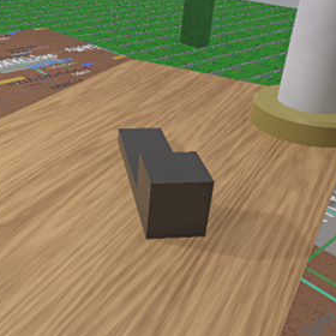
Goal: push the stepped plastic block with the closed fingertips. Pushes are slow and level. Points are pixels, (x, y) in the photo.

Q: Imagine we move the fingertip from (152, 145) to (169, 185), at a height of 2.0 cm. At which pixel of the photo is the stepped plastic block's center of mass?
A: (160, 177)

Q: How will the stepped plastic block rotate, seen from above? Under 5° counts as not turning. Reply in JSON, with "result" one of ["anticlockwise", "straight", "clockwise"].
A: {"result": "straight"}
